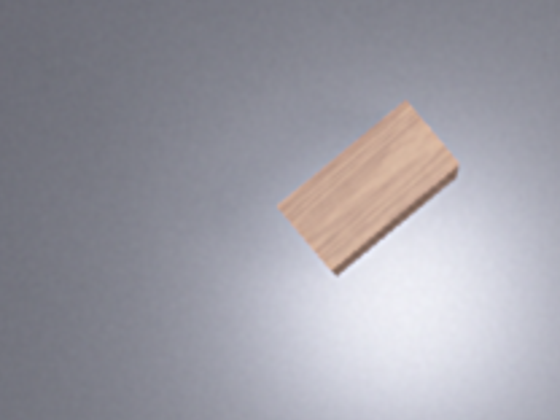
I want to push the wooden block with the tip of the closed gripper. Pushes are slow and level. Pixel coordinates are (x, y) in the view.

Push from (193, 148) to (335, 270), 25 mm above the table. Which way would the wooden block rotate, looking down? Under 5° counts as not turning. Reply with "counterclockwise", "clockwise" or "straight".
counterclockwise
